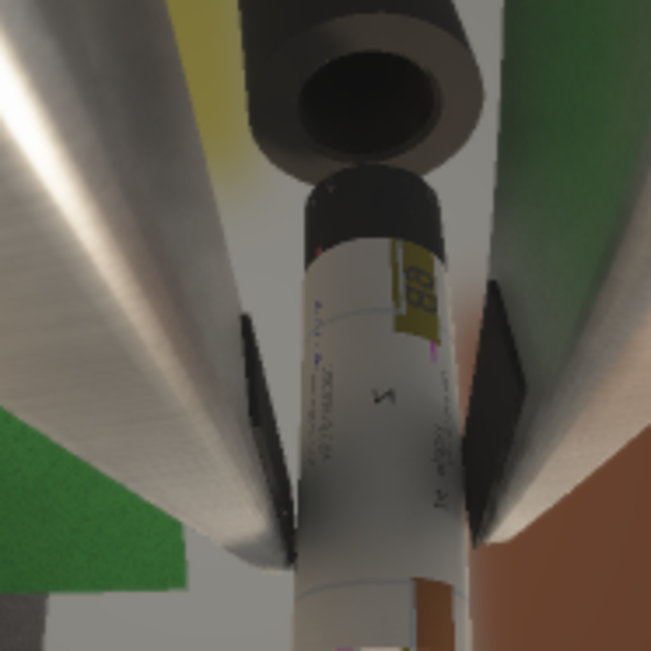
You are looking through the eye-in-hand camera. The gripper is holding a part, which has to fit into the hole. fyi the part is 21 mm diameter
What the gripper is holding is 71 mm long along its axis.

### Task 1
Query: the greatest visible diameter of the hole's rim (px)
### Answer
138 px

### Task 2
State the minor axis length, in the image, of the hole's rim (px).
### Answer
102 px

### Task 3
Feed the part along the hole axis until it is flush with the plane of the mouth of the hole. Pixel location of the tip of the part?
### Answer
(361, 155)

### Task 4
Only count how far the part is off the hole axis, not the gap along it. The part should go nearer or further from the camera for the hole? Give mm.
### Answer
Nearer, 10 mm.

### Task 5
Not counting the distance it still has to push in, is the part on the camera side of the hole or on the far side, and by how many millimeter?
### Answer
On the far side, 10 mm.

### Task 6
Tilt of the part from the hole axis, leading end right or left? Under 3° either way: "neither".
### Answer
Right

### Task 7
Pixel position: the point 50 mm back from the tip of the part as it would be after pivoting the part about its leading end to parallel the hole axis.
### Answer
(421, 513)

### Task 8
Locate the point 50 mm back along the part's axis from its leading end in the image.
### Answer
(381, 513)

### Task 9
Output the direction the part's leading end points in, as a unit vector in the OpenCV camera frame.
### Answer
[0.07, -0.87, 0.48]

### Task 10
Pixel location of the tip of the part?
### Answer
(372, 210)

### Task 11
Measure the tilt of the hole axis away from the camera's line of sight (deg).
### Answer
42°

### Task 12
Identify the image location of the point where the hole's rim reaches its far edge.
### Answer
(376, 157)

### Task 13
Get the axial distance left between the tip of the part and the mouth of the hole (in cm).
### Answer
1.2 cm

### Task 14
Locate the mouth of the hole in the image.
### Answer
(367, 109)

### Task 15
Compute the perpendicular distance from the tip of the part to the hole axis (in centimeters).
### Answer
1.0 cm
